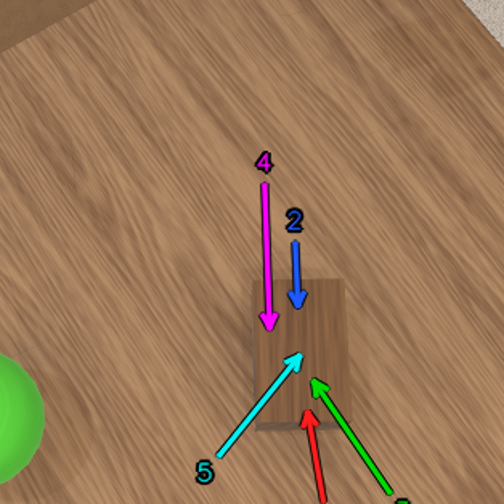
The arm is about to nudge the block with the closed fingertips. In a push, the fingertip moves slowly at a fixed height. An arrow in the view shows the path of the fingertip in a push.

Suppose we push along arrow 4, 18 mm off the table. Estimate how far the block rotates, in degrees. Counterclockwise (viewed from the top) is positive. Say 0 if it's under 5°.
19
